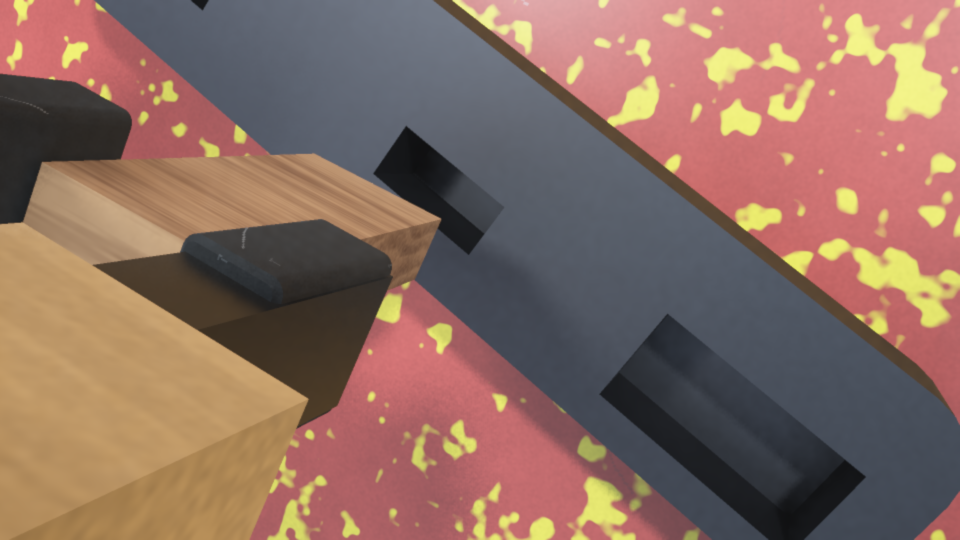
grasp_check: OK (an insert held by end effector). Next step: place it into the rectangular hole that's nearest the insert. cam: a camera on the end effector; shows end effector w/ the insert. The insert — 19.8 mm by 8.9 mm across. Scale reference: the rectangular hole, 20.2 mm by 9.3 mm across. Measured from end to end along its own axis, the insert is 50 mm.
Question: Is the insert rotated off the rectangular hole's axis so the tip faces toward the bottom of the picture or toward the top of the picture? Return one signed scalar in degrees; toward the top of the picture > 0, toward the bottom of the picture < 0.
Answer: 2
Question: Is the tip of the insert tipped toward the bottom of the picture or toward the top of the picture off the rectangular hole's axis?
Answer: Up
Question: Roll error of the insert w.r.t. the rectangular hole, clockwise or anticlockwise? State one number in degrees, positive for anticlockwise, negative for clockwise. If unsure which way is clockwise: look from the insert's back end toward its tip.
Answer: 12
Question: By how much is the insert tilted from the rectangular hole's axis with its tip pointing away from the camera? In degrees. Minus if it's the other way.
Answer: 3
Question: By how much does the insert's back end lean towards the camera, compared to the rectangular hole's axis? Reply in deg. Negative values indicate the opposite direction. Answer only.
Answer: 3
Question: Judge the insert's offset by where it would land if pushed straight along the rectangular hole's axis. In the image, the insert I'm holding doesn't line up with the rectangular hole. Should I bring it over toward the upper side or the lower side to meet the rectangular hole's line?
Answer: upper
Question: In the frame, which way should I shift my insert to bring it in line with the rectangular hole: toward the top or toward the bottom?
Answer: top
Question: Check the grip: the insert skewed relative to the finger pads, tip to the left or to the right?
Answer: Left
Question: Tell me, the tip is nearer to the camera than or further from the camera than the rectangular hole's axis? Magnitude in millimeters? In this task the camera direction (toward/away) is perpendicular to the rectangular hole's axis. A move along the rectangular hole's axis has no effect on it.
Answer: Further, 2.4 mm
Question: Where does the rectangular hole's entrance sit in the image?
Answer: (437, 190)
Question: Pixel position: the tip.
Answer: (364, 216)
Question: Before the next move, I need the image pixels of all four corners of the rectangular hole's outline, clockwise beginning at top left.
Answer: (406, 125), (504, 207), (468, 255), (372, 173)
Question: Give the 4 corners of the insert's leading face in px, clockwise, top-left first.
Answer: (314, 153), (441, 219), (414, 279), (290, 213)
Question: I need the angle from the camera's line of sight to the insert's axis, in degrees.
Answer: 24°
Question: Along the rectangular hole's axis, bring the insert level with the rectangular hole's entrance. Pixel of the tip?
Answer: (424, 210)
